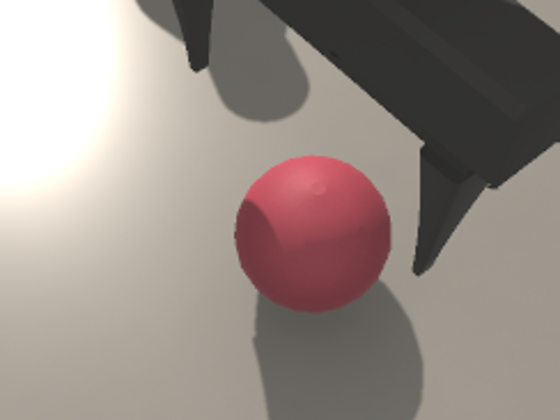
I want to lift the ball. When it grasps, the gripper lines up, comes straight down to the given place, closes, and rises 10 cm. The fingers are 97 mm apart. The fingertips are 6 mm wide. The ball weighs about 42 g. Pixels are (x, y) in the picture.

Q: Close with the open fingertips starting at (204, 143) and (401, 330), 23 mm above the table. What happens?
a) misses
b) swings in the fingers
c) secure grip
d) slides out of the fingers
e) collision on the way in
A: c
